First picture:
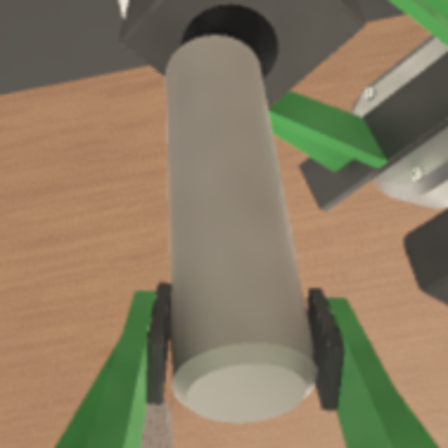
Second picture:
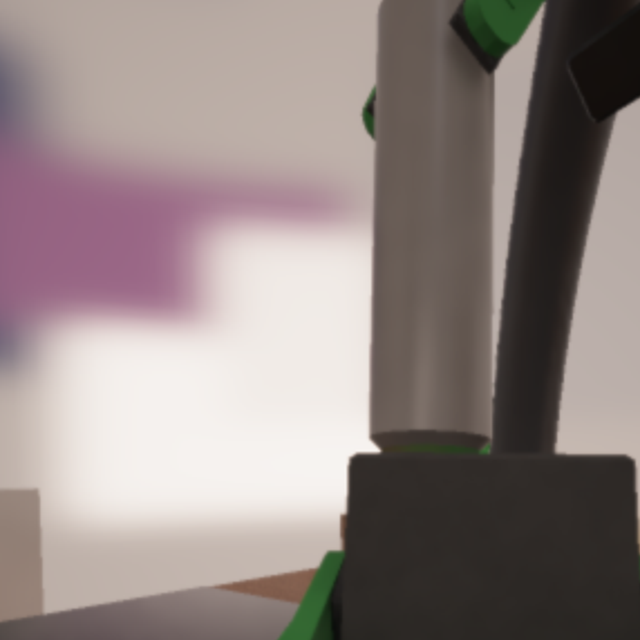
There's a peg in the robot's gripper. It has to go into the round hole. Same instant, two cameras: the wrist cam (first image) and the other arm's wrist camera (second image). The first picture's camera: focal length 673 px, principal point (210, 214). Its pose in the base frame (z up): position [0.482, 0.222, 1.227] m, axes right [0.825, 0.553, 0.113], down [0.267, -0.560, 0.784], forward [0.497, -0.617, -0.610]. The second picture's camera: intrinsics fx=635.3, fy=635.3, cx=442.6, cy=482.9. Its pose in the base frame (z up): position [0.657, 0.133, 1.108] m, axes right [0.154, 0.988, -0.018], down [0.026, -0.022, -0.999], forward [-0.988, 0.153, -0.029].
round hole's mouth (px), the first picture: (229, 50)
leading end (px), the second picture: (429, 451)
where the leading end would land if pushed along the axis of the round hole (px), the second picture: (429, 475)
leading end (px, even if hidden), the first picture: (212, 72)
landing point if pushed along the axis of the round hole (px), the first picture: (212, 62)
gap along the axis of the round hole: 4 mm
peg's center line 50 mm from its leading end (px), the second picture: (434, 170)
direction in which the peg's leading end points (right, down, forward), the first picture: [-0.06, -0.73, 0.68]
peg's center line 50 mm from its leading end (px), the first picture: (230, 239)
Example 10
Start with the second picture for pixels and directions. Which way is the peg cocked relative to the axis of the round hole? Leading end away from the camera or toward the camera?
away
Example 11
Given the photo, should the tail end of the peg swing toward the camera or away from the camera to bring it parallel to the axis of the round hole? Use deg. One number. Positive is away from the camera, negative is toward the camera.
6
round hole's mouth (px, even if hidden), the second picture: (458, 475)
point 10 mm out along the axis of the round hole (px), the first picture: (229, 73)
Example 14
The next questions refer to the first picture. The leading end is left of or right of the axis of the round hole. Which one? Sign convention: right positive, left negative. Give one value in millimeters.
-4
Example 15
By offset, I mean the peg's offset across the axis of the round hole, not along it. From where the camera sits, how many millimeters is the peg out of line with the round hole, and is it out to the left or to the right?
4 mm, to the left
